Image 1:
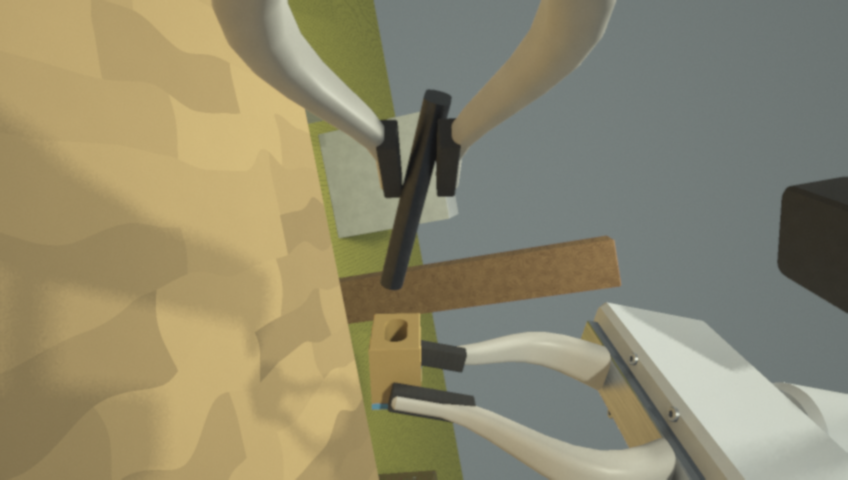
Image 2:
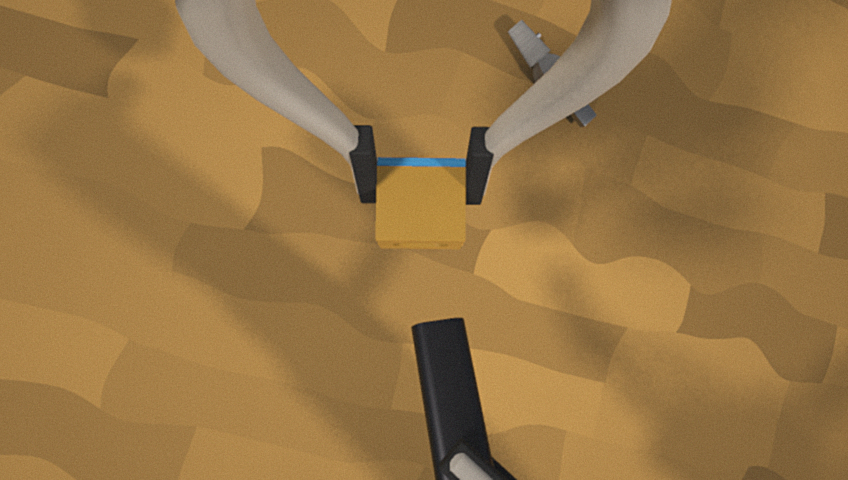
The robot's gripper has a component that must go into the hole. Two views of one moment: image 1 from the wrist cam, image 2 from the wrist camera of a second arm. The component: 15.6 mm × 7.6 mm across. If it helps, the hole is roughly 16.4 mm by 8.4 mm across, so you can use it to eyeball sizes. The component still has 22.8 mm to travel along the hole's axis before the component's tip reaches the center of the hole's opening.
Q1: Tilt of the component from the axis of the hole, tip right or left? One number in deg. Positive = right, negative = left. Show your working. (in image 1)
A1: Tip at (392, 276)
50 mm back along its center line: (428, 133)
If it were straight, that would be at (386, 122)
The difference has a component of 41.2 px right
At about 3.45 px/mm, that's 41.2 / 3.45 = 11.9 mm
Its back end leans asin(11.9 / 50) = 14° that way, so its tip points left
Answer: -14
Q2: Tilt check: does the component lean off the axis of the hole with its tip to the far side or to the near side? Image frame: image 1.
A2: Far side
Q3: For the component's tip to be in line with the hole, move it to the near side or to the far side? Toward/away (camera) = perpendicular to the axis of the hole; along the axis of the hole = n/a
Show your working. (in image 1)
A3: Image 1: tip at (392, 276), hole at (395, 329)
Image 2: tip at (437, 323), hole at (420, 245)
Let g be the gap along the axis, d the offset away from image 1's camera, and s the offset to the right in image 1
s ≈ -0.2 mm
In image 1 it looks 17.3 mm out along the axis: 0.87 g + 0.49 d = 17.3
In image 2 it looks 5.3 mm across the axis (right is positive): -1.0 d - 0.06 s = 5.3
Solving: g = 22.9 mm, d = -5.3 mm
Answer: Far side
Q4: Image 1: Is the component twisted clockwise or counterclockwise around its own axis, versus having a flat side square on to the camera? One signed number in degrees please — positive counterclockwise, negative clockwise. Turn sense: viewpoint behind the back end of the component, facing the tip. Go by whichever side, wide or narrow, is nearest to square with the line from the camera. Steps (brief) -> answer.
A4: Across its tip, its midline runs from (381, 274) to (404, 279)
Square to the camera, that would run from (381, 273) to (404, 279)
So it's rolled about 0°
Answer: 0
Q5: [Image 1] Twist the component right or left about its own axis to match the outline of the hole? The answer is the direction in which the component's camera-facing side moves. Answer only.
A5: Right
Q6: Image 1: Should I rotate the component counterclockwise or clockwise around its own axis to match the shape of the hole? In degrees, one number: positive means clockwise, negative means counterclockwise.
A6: -4
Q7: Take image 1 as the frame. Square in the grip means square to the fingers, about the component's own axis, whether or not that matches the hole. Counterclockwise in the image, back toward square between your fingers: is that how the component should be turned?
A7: Yes
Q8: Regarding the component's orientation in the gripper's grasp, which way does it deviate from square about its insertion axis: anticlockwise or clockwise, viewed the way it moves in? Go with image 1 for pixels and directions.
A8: Clockwise
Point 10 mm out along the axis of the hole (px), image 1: (394, 304)
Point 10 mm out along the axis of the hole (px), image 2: (420, 278)
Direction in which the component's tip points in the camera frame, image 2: [-0.16, -0.90, 0.39]
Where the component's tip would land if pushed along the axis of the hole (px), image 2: (438, 245)
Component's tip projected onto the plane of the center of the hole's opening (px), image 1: (395, 337)
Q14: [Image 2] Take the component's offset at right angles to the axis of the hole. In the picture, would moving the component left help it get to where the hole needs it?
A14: Yes
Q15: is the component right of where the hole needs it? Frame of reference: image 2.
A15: yes
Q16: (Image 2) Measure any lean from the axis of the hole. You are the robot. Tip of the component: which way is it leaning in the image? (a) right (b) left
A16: b
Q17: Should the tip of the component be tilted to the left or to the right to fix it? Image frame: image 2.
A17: The tip should be tilted to the right.
